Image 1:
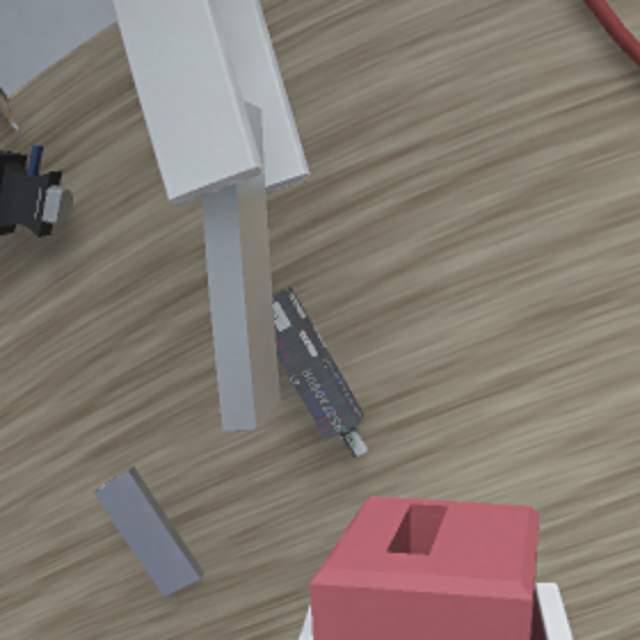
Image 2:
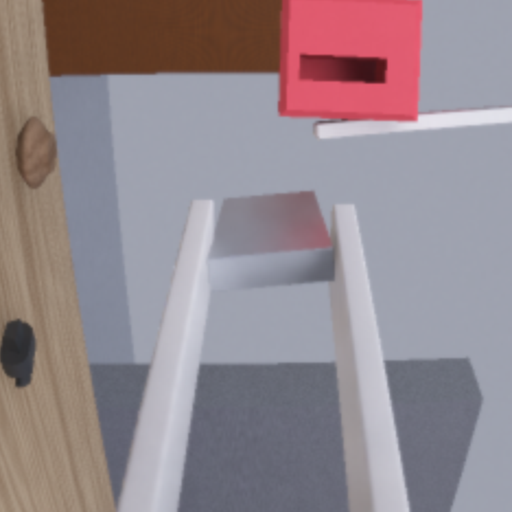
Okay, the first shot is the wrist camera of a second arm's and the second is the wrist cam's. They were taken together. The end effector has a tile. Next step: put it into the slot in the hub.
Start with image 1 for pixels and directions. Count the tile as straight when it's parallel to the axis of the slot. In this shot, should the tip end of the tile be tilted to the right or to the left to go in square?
It should be tilted to the left.
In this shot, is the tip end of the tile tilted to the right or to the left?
It's tilted to the right.
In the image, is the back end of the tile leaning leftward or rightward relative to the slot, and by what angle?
Leftward, 2°
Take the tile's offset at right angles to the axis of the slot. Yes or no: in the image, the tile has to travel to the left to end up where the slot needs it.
No
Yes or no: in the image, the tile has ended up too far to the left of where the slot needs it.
Yes
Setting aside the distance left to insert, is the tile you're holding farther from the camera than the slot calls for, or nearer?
Farther
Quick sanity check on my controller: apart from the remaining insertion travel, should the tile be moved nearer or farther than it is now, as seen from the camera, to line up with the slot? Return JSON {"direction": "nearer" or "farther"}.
{"direction": "nearer"}
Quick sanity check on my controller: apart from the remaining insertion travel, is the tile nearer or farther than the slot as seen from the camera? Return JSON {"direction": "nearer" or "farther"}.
{"direction": "farther"}
